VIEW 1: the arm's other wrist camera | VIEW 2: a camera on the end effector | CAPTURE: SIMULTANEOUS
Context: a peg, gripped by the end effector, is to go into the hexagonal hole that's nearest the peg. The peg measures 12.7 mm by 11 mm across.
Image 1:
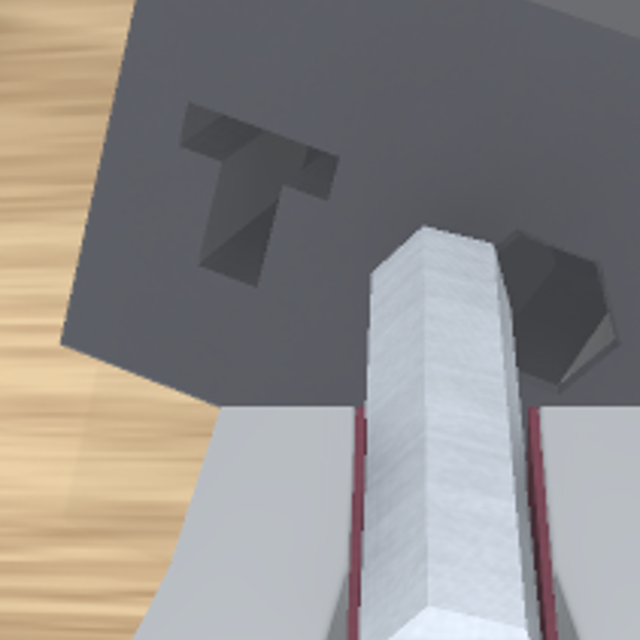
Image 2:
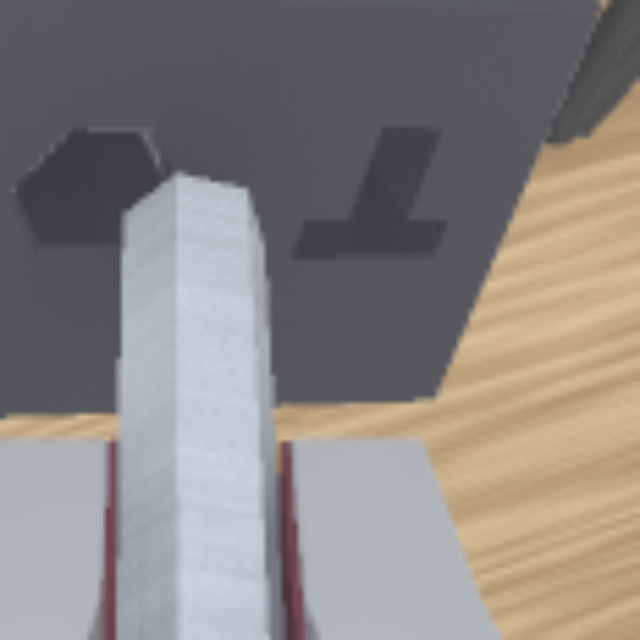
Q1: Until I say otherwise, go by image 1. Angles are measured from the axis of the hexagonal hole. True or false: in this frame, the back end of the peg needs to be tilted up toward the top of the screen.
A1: True
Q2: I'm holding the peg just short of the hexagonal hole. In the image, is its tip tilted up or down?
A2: Up
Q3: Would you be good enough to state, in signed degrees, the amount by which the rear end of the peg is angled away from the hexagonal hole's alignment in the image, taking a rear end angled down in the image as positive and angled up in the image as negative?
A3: +3.7°
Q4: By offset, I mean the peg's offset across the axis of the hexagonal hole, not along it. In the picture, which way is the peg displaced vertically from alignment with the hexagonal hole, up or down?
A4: Up
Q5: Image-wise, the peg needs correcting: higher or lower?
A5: Lower
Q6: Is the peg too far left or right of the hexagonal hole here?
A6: left
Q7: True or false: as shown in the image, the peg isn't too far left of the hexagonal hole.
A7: False
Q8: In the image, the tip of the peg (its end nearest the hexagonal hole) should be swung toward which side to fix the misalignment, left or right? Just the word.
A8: right
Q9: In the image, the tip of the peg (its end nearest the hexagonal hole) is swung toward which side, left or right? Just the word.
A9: left
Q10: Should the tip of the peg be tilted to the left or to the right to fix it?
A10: The tip should be tilted to the right.
